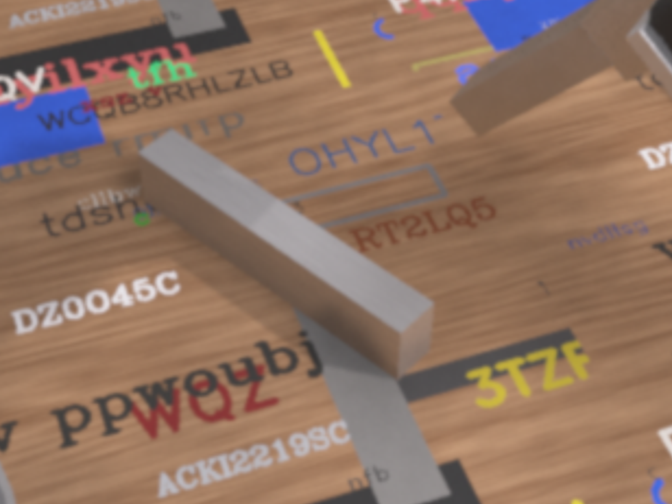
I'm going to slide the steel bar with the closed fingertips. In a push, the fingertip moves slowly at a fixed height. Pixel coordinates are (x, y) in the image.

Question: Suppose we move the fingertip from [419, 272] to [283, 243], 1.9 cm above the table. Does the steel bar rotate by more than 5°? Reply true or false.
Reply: true
